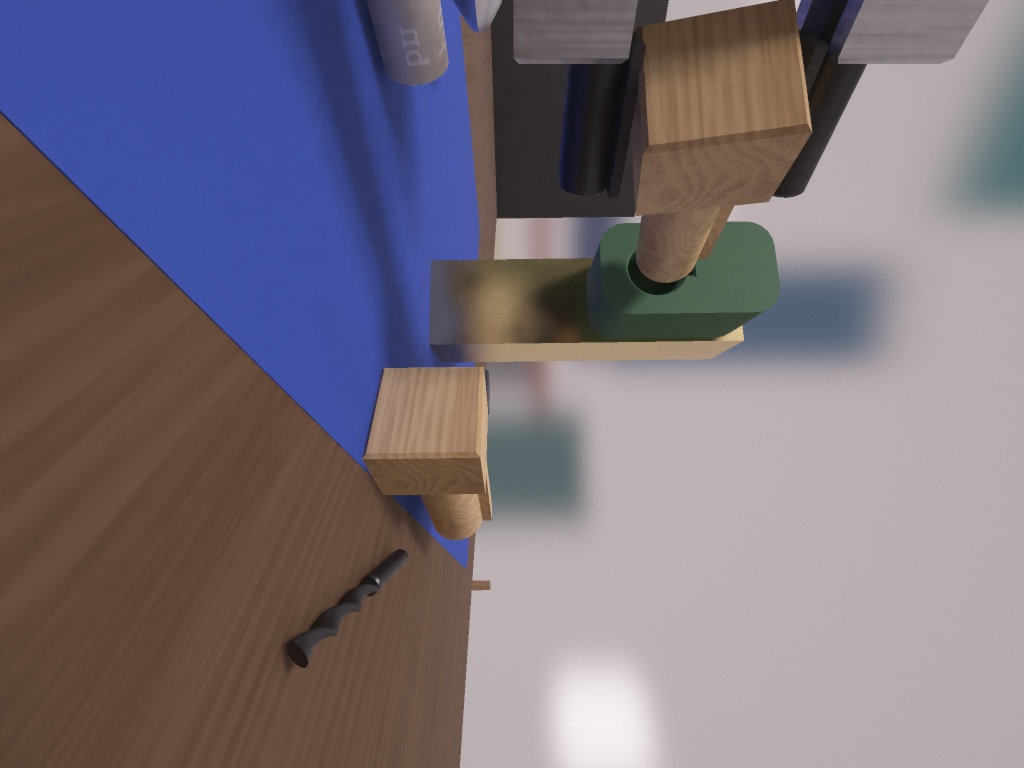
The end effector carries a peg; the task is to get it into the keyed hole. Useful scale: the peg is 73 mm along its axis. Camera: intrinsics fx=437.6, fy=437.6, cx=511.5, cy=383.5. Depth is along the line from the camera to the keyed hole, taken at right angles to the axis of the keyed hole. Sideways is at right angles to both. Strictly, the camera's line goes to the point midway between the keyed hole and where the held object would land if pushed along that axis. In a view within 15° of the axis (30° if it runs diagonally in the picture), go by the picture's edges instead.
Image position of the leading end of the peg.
[665, 256]
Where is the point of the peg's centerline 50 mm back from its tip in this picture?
[694, 157]
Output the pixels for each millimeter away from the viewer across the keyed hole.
2.5
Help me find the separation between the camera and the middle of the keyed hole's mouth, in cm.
17.3 cm
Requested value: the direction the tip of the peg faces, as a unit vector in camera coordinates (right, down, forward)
[0.20, 0.18, 0.96]
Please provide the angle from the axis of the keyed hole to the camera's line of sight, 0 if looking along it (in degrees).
31°
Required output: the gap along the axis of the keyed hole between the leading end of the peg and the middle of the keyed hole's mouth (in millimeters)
10.7 mm
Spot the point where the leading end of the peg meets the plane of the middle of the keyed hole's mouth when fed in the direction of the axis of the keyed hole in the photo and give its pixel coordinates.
[655, 270]
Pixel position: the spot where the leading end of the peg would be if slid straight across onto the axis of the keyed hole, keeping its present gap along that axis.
[666, 253]
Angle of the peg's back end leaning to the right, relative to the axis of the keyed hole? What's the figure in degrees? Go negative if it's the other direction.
-9
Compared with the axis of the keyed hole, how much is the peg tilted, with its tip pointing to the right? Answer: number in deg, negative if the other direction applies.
9
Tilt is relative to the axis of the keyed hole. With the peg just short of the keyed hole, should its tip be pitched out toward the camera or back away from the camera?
Out toward the camera
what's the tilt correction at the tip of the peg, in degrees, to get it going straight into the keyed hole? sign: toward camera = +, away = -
+7°
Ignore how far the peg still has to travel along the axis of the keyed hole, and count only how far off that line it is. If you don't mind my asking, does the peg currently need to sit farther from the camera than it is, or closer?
farther
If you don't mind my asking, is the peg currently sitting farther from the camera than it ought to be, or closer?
closer
